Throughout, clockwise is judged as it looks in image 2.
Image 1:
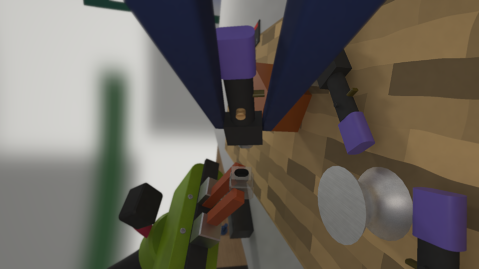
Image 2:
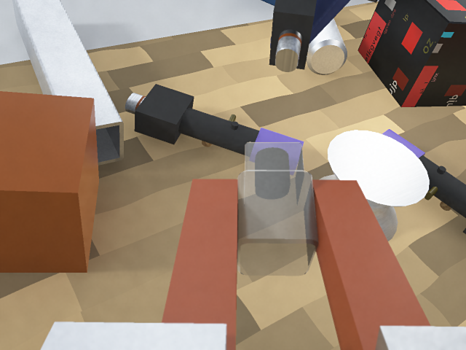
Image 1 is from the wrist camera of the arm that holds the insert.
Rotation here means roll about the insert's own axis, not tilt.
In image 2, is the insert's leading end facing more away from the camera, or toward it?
toward
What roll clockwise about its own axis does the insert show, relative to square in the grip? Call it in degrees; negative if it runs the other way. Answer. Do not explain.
1
